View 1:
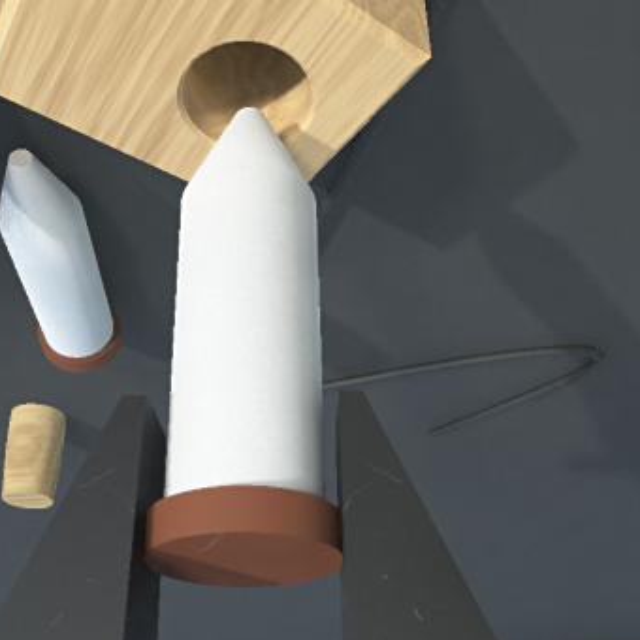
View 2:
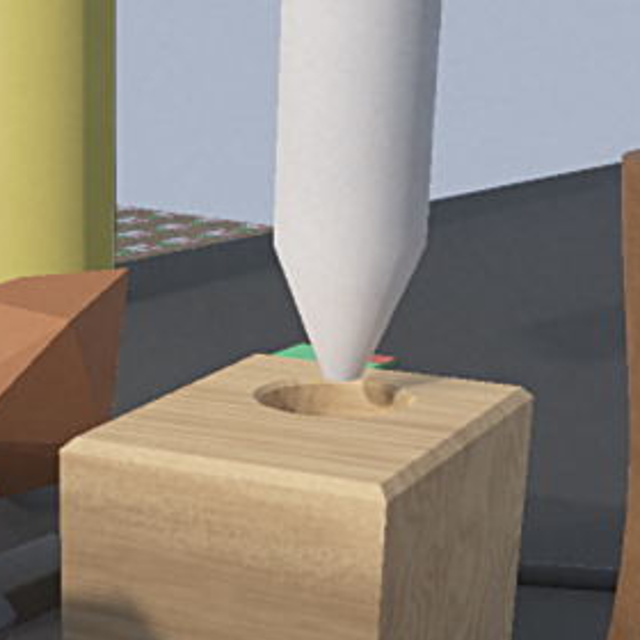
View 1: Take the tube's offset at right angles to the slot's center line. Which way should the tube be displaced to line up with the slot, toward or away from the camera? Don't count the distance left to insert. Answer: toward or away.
toward
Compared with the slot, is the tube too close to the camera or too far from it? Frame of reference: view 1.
Too far
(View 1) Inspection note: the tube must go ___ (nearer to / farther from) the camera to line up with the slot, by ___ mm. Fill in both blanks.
Nearer to, 1 mm
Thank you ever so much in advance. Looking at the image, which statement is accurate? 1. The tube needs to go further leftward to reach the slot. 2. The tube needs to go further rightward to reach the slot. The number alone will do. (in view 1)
1
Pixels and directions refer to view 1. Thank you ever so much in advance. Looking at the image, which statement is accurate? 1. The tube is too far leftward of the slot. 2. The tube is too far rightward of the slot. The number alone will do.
2
